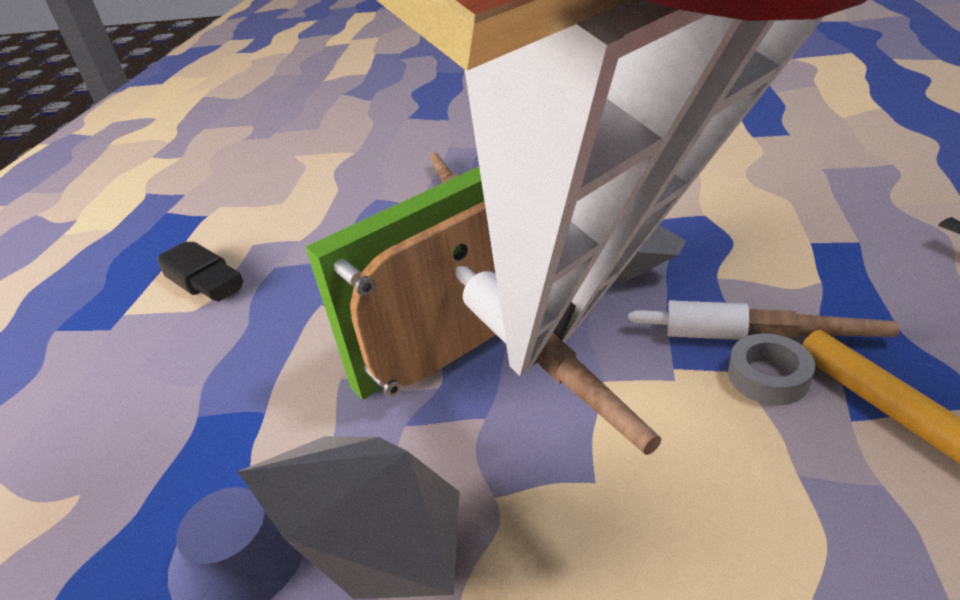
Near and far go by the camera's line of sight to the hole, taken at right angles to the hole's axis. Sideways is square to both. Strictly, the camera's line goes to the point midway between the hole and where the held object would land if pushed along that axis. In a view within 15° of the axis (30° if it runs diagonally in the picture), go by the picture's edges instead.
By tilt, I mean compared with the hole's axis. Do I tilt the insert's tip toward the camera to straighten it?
Yes.
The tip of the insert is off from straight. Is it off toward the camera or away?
away
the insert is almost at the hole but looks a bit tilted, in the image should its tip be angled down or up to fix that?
its tip should be angled down.
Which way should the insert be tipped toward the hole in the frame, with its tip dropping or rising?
dropping
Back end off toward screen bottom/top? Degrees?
Toward screen bottom, 5.4°
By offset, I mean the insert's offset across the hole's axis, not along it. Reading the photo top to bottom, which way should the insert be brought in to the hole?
Toward the top
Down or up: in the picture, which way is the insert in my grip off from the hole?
down
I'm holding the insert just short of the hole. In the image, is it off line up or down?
down
